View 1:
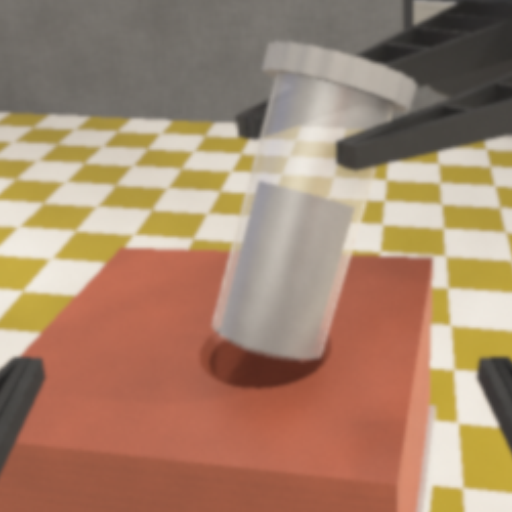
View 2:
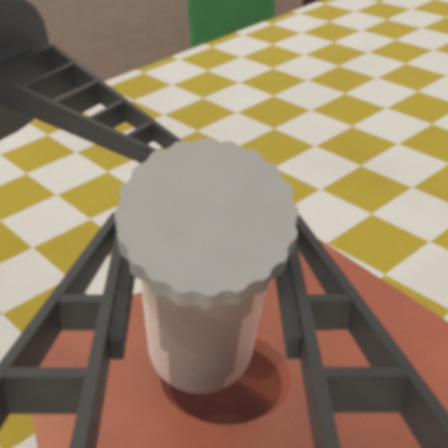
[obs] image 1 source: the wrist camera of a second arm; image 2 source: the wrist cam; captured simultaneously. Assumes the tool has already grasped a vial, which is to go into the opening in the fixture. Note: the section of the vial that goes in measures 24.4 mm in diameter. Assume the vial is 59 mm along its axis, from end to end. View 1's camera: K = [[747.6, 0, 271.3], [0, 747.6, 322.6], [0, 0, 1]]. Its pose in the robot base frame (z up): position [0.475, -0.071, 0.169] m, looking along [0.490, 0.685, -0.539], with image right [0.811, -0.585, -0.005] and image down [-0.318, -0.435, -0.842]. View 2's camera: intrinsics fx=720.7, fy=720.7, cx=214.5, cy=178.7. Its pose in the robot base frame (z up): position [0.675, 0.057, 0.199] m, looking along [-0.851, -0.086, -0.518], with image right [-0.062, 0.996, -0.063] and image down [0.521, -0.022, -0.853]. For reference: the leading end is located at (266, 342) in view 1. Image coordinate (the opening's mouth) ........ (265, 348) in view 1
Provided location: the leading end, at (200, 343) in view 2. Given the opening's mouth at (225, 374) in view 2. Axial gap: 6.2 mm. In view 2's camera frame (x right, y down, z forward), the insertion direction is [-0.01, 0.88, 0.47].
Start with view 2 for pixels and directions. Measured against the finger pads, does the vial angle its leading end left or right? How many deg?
1° left
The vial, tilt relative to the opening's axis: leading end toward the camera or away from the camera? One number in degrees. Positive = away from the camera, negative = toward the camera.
+28
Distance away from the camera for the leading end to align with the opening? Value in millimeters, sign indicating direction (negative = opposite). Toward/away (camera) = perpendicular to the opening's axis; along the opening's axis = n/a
-3.8
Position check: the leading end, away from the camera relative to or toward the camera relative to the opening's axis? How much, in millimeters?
3.8 mm away
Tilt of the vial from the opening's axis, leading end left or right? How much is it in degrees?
2° left
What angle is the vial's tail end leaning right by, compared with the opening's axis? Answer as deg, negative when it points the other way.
+2
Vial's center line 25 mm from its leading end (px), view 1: (296, 230)
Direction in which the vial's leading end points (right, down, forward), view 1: [-0.26, 0.94, 0.20]
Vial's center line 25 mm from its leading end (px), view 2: (202, 297)
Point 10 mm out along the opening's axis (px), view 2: (226, 341)
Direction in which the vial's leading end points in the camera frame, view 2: [-0.04, 0.56, 0.83]
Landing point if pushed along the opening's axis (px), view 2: (200, 363)
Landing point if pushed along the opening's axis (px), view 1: (268, 366)
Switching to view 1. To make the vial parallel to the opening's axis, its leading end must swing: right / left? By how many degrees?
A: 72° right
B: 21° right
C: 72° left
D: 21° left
B
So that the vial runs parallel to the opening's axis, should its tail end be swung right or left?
Left
